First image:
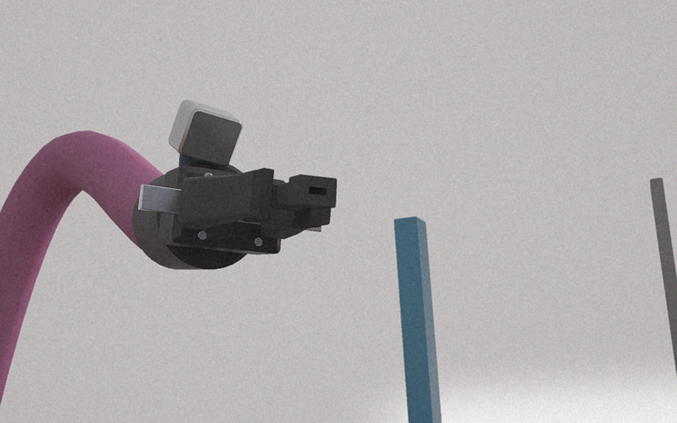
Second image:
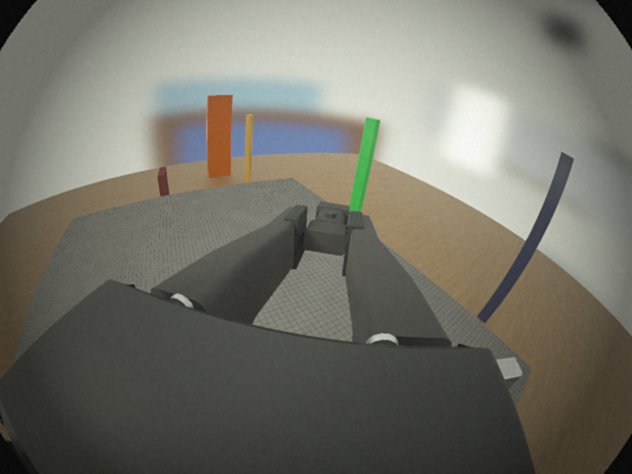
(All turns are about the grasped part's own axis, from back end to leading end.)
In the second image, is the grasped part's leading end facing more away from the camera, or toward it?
away
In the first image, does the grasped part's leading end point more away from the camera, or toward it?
toward
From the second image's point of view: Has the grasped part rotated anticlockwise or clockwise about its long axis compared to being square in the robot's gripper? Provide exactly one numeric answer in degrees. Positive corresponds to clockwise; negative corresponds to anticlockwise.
2
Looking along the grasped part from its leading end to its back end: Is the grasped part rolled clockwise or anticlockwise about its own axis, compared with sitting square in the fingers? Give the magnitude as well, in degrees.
anticlockwise, 2 deg
